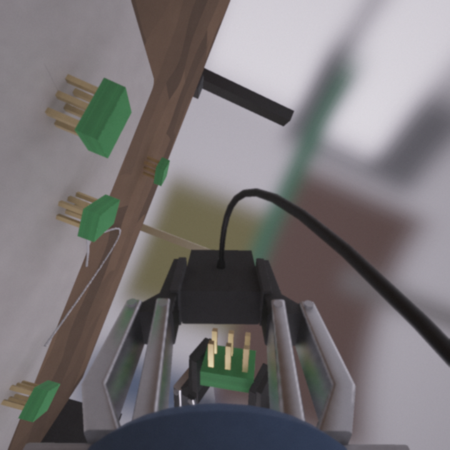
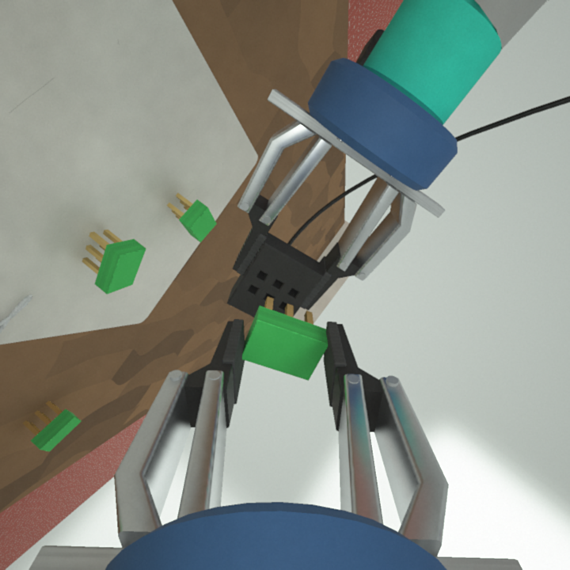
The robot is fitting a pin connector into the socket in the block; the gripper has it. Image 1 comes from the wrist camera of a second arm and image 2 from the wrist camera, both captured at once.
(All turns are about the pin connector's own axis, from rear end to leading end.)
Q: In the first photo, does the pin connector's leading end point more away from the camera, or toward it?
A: Toward
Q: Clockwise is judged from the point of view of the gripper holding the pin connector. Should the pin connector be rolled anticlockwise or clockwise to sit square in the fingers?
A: Anticlockwise
